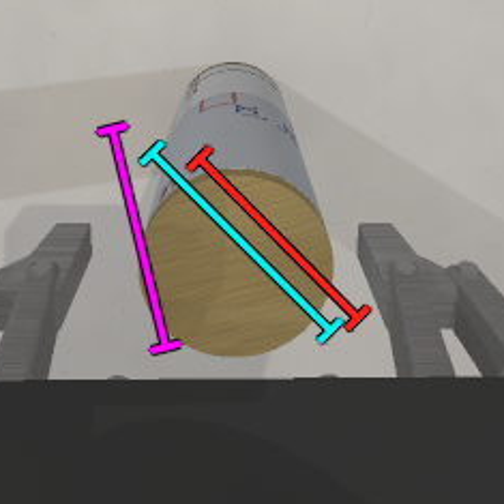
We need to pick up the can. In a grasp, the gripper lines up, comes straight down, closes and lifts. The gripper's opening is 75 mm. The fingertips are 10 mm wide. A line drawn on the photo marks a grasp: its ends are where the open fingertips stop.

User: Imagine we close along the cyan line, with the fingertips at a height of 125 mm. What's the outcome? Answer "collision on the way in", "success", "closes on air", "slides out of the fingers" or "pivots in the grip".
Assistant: success
